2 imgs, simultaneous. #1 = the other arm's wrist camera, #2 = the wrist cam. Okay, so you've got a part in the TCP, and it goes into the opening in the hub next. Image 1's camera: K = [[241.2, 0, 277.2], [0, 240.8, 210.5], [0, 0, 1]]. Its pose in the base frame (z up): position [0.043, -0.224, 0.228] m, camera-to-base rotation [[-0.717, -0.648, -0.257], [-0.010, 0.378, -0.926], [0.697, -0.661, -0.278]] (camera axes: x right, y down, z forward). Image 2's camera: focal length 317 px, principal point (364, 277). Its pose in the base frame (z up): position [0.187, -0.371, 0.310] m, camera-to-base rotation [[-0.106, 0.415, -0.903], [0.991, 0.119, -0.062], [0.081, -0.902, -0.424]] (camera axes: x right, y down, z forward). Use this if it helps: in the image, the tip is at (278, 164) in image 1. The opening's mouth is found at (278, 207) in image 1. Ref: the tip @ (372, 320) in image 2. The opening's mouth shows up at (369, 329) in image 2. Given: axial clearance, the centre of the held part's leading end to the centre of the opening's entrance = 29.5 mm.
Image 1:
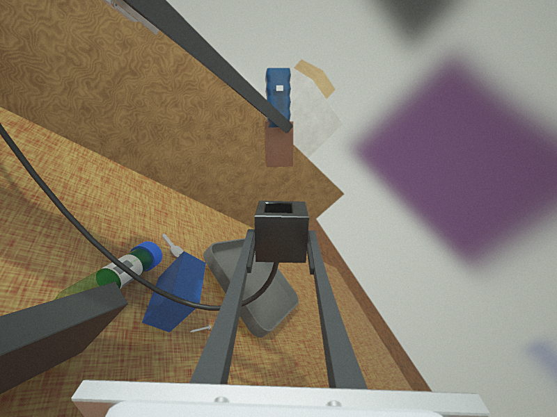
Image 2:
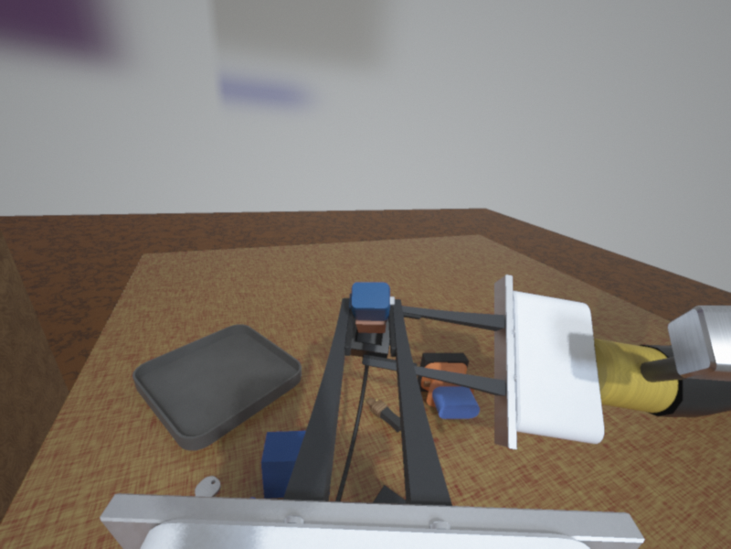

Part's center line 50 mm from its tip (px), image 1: (277, 74)
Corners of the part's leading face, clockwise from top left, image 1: (266, 162), (288, 162), (292, 166), (267, 167)
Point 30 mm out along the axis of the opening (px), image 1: (279, 163)
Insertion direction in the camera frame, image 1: [-0.01, 0.93, 0.38]
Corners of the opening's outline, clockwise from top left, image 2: (358, 315), (384, 319), (380, 344), (354, 340)
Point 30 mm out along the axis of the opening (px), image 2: (369, 319)
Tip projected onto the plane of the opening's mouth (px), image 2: (371, 330)
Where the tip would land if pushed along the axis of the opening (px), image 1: (277, 208)

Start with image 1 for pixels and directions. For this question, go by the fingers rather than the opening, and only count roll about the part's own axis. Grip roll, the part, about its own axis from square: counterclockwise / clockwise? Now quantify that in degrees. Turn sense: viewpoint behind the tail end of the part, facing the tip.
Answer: 0°

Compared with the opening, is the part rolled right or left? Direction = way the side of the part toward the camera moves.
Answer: Right

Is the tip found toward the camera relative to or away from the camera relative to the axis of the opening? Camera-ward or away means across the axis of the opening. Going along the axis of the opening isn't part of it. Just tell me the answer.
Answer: Toward

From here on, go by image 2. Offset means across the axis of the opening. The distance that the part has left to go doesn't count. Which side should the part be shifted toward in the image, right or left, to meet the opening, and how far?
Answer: Left, 1.5 mm

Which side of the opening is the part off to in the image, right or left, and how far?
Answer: Right, 1.5 mm
